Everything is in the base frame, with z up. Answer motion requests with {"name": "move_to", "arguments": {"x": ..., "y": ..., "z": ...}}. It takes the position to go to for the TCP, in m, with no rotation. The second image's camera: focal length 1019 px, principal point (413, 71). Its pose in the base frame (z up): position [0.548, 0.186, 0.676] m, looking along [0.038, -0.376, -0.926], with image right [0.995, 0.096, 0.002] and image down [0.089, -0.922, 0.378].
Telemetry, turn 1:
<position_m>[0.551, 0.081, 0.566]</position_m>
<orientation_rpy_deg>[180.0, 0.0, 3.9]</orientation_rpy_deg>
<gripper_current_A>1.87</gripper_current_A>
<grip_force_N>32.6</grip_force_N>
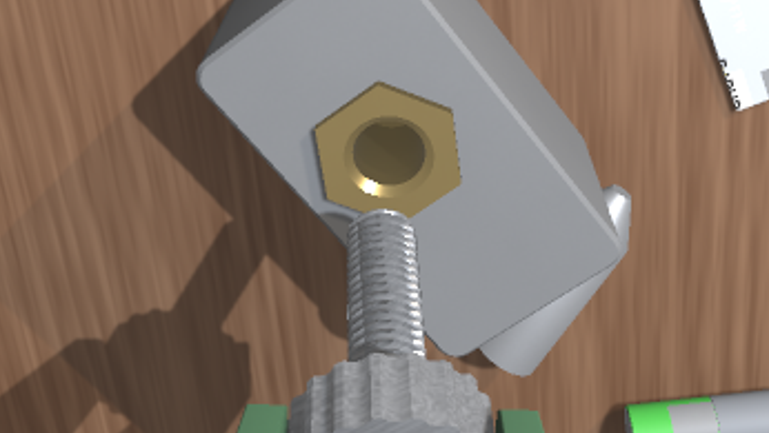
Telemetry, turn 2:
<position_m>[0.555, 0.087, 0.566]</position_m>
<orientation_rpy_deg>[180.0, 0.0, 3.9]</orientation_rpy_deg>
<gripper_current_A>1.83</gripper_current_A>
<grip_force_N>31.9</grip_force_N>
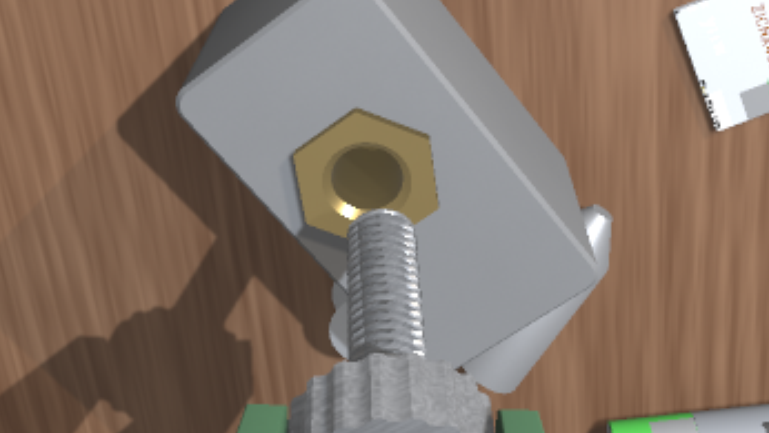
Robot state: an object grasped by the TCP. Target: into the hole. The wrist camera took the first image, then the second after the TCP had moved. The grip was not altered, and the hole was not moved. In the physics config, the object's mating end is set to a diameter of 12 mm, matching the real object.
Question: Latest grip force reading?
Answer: 31.9 N
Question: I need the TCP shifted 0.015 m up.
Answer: {"name": "move_to", "arguments": {"x": 0.555, "y": 0.087, "z": 0.581}}
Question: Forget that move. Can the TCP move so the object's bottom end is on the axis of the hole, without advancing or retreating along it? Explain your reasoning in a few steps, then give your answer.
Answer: Now at [0.555, 0.087, 0.566]
Move by [-0.003, 0.001, 0.000]
x: 0.555 - 0.003 = 0.552
y: 0.087 + 0.001 = 0.088
z: 0.566 + 0.000 = 0.566
Answer: {"name": "move_to", "arguments": {"x": 0.552, "y": 0.088, "z": 0.566}}
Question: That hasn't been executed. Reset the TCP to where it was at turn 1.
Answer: {"name": "move_to", "arguments": {"x": 0.551, "y": 0.081, "z": 0.566}}
